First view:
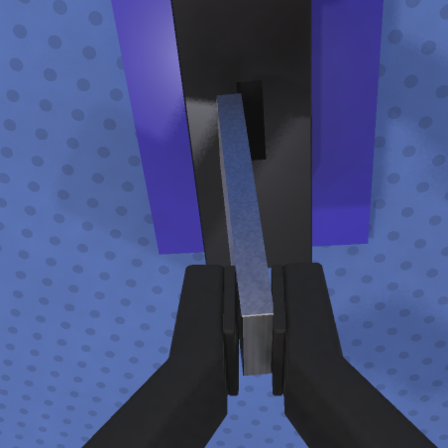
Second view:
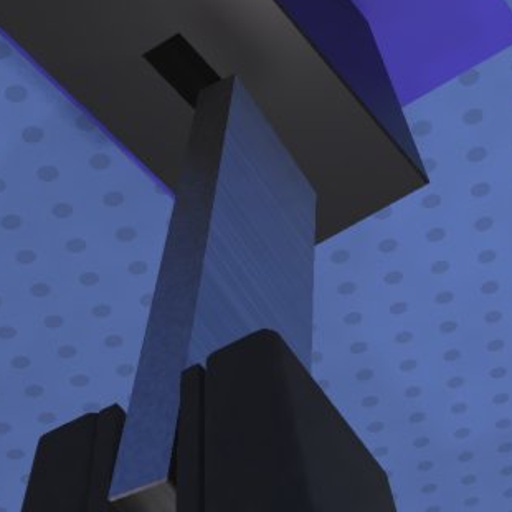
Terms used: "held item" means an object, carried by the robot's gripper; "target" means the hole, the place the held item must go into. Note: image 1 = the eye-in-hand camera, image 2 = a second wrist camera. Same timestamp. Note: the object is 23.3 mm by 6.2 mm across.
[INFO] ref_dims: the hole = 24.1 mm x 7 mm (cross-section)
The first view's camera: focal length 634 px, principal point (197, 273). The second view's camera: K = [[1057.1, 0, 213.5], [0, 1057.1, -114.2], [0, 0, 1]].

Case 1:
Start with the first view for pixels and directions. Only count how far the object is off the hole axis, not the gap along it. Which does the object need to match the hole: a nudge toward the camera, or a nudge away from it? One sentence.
It needs a nudge away from the camera.

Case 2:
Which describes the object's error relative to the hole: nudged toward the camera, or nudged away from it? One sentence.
It's nudged toward the camera.

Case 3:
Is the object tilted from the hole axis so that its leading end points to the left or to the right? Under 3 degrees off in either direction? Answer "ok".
left

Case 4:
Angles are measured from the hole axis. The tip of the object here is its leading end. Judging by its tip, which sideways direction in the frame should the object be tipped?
Right

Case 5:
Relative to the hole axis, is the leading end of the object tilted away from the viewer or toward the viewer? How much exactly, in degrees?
14 degrees toward

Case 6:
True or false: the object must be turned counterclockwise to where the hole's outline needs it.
True

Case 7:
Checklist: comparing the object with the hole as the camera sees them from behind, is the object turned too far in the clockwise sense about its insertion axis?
Yes
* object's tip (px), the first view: (230, 130)
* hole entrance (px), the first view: (251, 122)
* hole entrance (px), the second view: (204, 91)
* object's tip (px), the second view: (258, 141)
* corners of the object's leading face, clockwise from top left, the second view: (199, 89), (235, 72), (316, 192), (280, 208)
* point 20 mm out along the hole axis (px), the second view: (219, 185)
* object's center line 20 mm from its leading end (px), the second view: (248, 231)
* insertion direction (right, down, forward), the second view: [-0.11, -0.49, 0.86]
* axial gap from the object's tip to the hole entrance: 12.0 mm
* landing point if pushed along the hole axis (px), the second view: (247, 88)
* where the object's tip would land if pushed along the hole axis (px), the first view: (231, 111)
